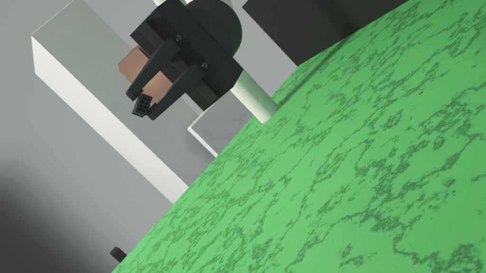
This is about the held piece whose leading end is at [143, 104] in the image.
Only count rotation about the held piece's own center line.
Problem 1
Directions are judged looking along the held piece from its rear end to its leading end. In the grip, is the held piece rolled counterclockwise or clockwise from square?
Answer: clockwise

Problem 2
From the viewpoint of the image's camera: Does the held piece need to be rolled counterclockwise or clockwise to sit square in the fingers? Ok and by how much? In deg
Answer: 24.1 degrees clockwise
